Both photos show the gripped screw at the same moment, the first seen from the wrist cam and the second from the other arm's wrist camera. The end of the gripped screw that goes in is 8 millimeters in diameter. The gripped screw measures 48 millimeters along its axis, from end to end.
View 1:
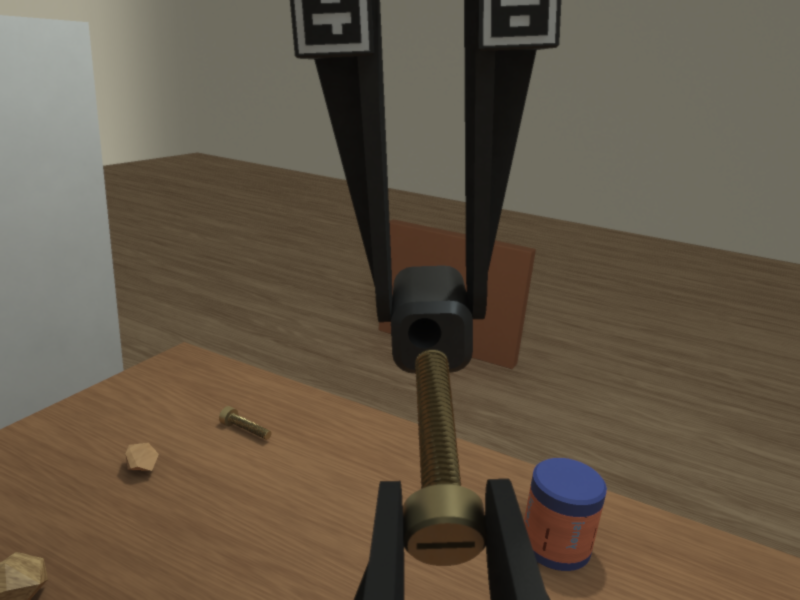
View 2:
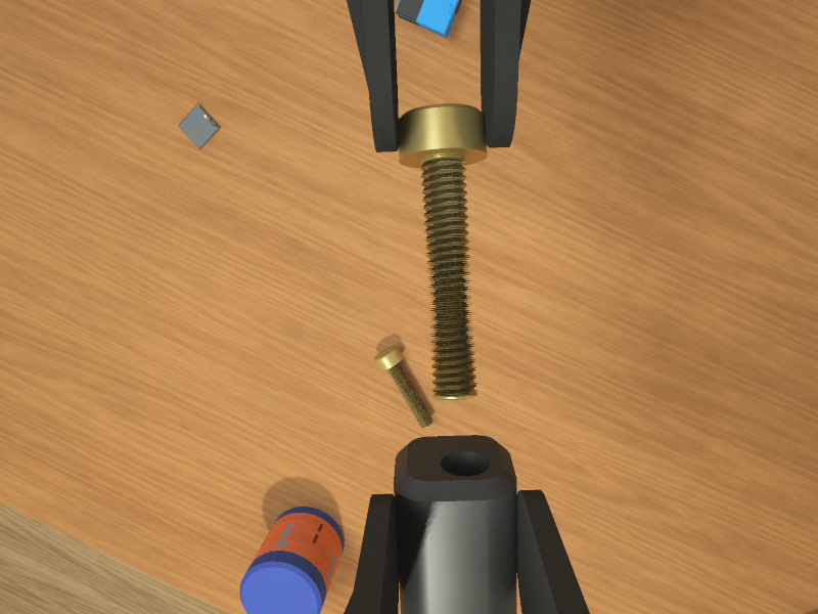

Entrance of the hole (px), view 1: (424, 333)
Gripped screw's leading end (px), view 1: (431, 361)
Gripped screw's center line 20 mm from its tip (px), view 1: (436, 424)
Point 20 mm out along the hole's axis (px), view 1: (426, 369)
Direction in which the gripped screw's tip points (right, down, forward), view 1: [-0.01, -0.60, 0.80]
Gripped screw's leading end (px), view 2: (455, 396)
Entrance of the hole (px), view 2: (465, 463)
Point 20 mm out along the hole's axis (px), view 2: (462, 354)
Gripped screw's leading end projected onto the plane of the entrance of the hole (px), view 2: (456, 457)
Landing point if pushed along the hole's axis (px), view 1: (430, 340)
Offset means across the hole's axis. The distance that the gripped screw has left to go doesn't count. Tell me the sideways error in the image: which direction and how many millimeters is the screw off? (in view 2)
Left, 1.4 mm
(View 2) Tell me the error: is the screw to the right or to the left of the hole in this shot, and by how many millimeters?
To the left, 1.4 millimeters
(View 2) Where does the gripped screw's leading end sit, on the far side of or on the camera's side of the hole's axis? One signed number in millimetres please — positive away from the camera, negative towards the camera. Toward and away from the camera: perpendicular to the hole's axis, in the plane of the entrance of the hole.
2.1
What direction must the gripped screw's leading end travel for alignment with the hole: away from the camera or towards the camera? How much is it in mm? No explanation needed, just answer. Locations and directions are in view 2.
2.1 mm towards
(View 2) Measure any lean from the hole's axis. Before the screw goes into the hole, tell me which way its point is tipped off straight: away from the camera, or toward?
Toward
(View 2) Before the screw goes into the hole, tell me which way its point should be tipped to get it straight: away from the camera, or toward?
Away
